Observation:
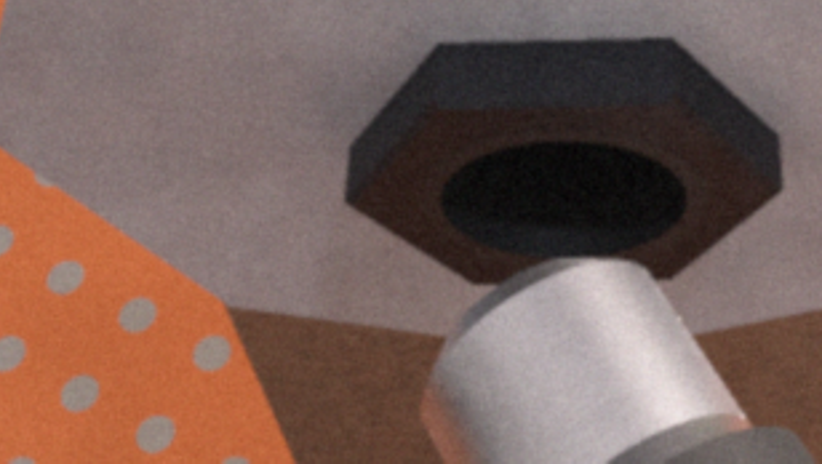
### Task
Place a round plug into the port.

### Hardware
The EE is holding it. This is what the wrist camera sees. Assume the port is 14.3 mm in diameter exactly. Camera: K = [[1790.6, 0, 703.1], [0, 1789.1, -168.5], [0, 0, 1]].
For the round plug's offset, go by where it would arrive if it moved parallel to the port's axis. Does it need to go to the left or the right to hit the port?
right
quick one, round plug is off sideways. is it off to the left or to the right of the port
to the left
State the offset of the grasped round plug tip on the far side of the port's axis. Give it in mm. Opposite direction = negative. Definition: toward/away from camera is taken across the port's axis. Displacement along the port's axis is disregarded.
-3.3
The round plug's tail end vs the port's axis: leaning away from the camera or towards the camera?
towards
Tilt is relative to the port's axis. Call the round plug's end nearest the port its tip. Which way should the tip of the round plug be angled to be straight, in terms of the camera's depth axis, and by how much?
Toward the camera, 7°
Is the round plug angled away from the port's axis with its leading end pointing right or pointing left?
left
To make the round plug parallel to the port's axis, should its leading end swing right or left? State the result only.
right
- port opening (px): (564, 202)
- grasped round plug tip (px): (523, 321)
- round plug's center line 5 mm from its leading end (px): (568, 396)
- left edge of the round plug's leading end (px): (440, 361)
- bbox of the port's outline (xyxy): [440, 140, 686, 257]
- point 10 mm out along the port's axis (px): (561, 367)
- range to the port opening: 10.6 cm
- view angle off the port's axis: 62°
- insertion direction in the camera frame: [-0.04, -0.77, 0.64]
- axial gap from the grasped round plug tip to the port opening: 8.8 mm
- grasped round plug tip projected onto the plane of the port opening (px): (527, 174)
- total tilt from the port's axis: 30°
